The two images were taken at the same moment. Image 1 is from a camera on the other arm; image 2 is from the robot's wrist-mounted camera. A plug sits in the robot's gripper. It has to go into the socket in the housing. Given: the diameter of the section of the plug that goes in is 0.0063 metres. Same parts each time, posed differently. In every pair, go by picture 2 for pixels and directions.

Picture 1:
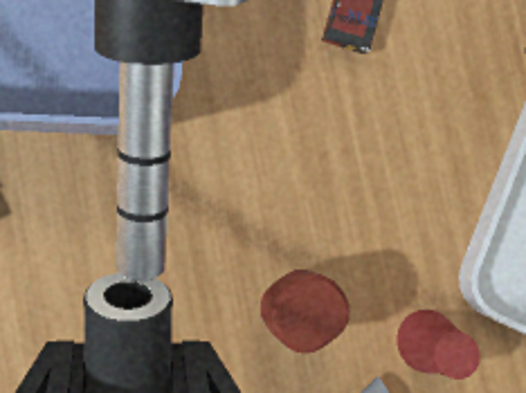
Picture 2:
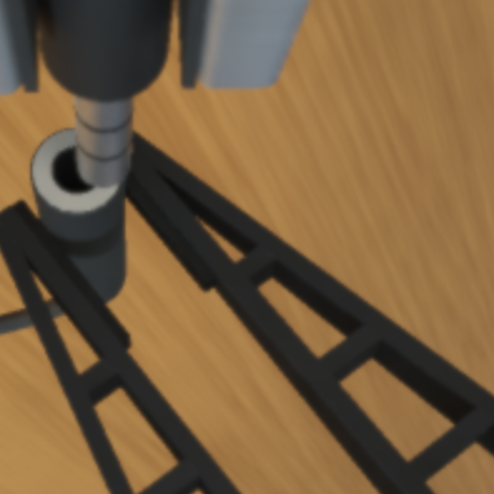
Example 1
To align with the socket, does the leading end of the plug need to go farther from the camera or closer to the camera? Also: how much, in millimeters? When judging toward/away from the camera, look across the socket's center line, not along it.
2.3 mm farther
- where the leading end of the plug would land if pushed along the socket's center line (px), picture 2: (104, 184)

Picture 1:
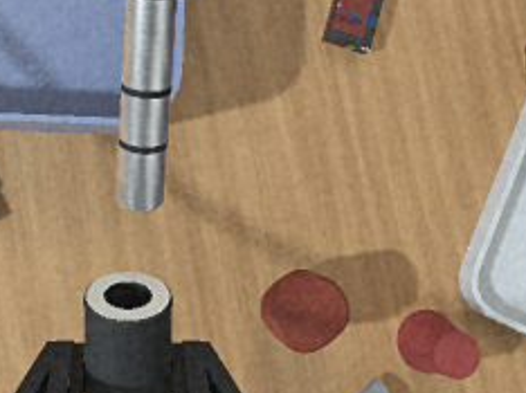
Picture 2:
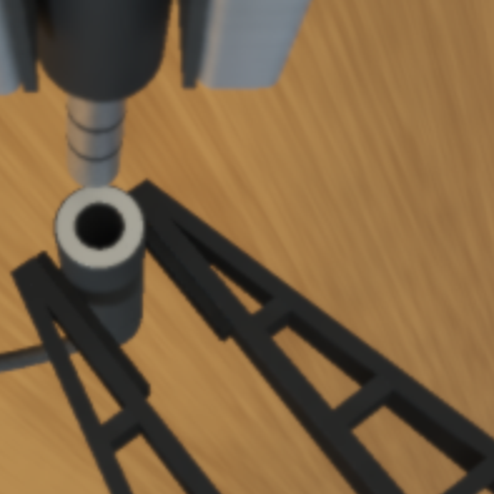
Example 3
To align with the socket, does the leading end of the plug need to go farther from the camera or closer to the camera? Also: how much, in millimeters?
3.2 mm closer
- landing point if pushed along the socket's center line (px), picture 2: (96, 202)
